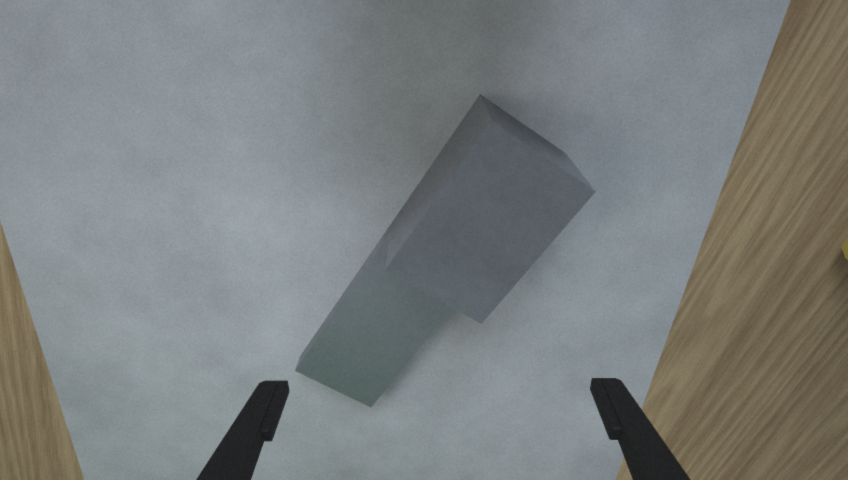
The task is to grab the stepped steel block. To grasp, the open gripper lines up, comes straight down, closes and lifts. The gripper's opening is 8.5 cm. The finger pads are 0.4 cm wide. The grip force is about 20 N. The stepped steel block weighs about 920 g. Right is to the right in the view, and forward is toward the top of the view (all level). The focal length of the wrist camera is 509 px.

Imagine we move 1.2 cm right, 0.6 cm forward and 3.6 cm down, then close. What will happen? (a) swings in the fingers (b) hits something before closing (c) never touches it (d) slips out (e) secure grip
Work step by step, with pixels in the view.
Open fingertips: (347, 296) and (597, 293)
Their height above the table: 3.5 cm
Way in: clear.
The fingers overlap it by 0.4 cm from their tips.
They meet a corner or a slope.
That's too steep for friction to hold.
Answer: d
